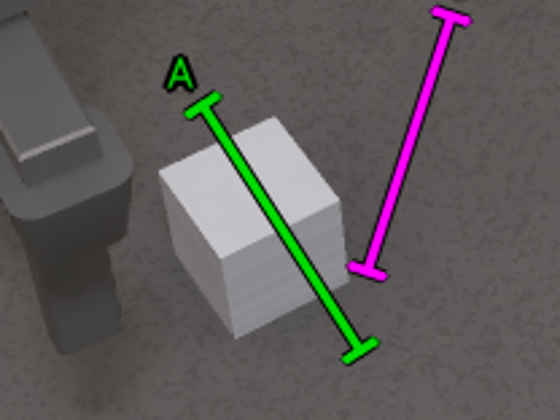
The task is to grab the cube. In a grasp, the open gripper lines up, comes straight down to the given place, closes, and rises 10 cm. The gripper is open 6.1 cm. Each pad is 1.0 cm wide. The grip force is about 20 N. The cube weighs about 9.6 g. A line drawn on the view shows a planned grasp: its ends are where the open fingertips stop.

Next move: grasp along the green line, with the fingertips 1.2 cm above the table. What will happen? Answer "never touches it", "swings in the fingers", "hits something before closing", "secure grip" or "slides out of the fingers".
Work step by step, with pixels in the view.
Open fingertips: (202, 105) and (360, 350)
Way in: clear.
The fingers overlap it by 1.0 cm from their tips.
Width at the pads: 2.1 cm
Once gripped, the pads press on it head-on.
Weight: about 9.6 g
Center of mass: (255, 227), 0.4 cm horizontally from the middle of where it's gripped
The pads can hold that.
Answer: secure grip
